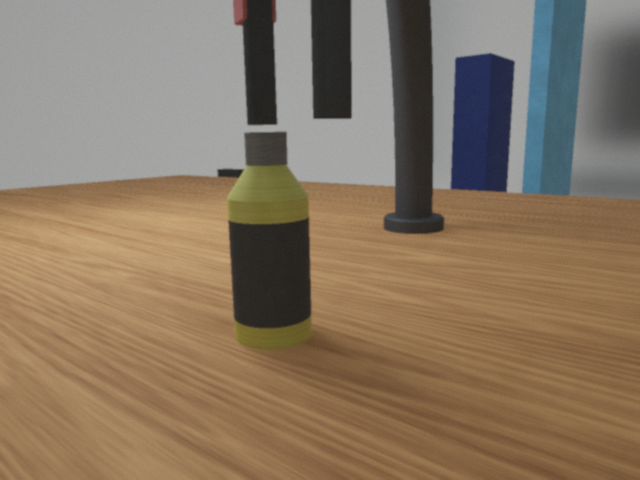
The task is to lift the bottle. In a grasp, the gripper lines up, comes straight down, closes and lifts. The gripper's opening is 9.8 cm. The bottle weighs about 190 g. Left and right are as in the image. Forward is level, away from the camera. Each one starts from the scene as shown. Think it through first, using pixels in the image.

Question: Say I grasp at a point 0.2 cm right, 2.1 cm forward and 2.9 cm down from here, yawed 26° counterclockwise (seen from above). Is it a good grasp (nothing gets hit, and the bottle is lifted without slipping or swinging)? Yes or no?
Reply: Open fingertips: (249, 164) and (356, 166)
Their height above the table: 11.8 cm
Way in: clear.
Between the pads: nothing. They close 0.5 cm to the side of it.
Answer: No

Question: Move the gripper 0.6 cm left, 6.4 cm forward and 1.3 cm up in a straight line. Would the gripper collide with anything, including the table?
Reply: Path of the gripper's tip: (292, 122) to (288, 107)
Height above the table: 14.7 cm to 16.0 cm
Nothing is in the way.
Answer: No
